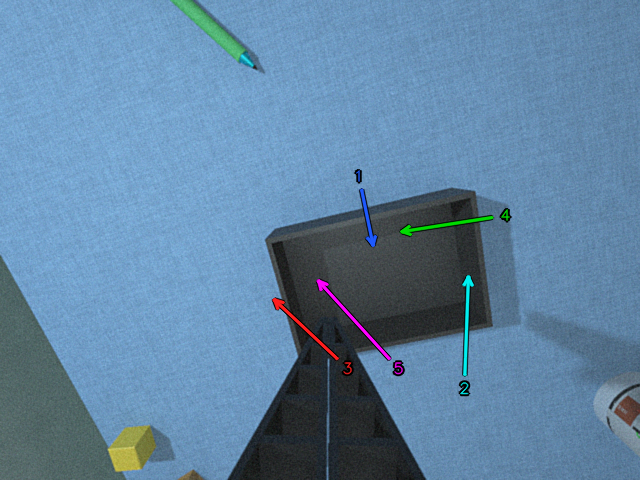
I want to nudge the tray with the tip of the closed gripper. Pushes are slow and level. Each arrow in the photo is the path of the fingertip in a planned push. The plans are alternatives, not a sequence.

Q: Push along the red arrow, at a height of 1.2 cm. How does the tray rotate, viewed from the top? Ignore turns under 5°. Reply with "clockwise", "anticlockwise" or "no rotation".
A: clockwise

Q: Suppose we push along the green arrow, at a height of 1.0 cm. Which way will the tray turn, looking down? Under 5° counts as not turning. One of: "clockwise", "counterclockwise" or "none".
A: counterclockwise

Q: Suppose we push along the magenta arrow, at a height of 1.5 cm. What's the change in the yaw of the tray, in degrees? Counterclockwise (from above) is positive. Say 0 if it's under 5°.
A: -37
